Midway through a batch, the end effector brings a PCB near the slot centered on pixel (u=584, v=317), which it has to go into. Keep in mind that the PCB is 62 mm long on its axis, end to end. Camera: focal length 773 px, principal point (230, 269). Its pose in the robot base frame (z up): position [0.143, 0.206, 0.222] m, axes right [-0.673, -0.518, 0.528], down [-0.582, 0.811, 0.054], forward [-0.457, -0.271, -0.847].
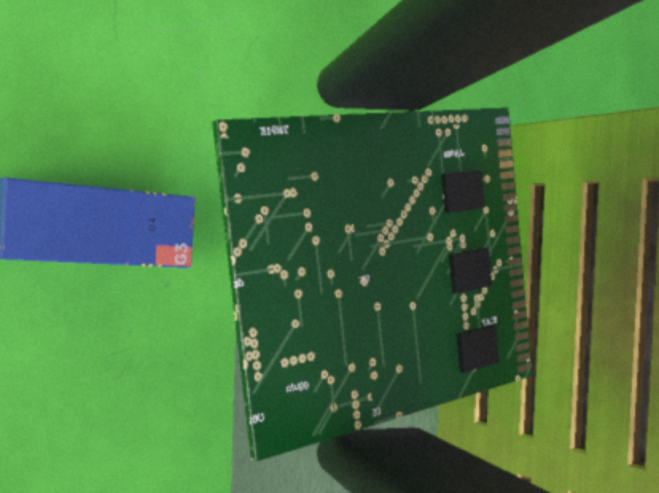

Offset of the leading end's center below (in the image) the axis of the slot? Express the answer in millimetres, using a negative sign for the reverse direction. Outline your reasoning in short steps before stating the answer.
Leading end at (517, 243), slot at (584, 317)
Gap along the axis ≈ 13.1 mm
Pushed straight in, it lands at (561, 244)
Its miss has a component of 72.9 px toward the top of the picture
Scale that way ≈ 5.17 px/mm
Offset = 72.9 / 5.17 = 14.1 mm
Answer: -14.1
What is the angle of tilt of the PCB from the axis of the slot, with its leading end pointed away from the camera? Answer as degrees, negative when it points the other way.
-1
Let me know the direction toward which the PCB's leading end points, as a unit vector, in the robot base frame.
[-0.73, -0.69, 0.01]
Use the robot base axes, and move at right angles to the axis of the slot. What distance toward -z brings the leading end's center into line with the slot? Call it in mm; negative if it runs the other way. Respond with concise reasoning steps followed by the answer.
Move toward the bottom of the picture ≈ 14.1 mm, along [-0.58, 0.81, 0.08]
Move further from the camera ≈ -4.5 mm, along [-0.05, 0.06, -1.00]
z: 14.1 × 0.08 + -4.5 × -1.0 = 5.6 mm
Answer: -5.6
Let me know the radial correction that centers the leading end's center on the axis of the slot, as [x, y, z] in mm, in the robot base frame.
[-8.0, 11.1, 5.6]
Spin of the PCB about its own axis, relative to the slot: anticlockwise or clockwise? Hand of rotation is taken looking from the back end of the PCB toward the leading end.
Anticlockwise
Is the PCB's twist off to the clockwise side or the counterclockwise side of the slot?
counterclockwise
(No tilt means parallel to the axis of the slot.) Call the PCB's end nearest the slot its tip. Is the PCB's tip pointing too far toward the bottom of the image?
No
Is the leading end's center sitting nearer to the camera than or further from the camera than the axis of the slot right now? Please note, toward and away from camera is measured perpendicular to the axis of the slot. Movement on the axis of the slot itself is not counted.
Further
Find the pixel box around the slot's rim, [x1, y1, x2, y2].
[572, 182, 596, 450]
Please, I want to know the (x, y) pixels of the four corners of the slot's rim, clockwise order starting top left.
(585, 183), (596, 182), (583, 450), (572, 447)
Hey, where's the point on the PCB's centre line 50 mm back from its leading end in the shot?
(302, 281)
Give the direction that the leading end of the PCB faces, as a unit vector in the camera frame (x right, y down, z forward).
[0.85, -0.13, 0.51]
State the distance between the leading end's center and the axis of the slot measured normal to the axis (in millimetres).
14.8 mm
